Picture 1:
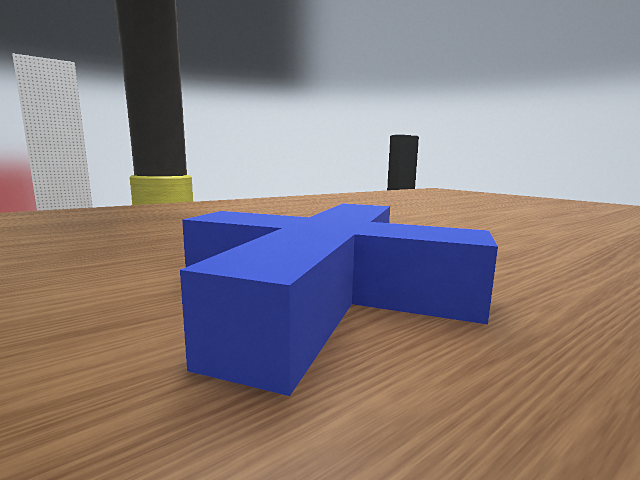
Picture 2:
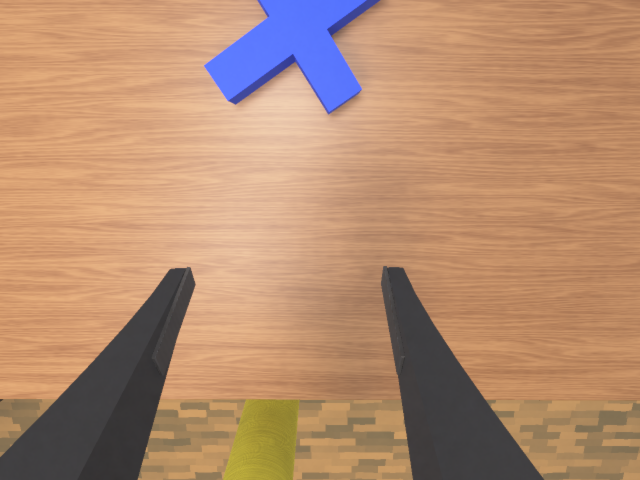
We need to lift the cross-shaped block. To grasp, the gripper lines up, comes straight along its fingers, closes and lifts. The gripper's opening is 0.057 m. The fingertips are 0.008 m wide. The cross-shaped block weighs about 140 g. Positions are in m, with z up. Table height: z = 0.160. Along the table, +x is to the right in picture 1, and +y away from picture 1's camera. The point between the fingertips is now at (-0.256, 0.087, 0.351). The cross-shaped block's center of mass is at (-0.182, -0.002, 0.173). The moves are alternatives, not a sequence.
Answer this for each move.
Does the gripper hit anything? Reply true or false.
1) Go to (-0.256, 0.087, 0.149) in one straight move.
true
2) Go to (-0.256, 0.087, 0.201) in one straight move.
false
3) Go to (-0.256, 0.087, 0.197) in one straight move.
false
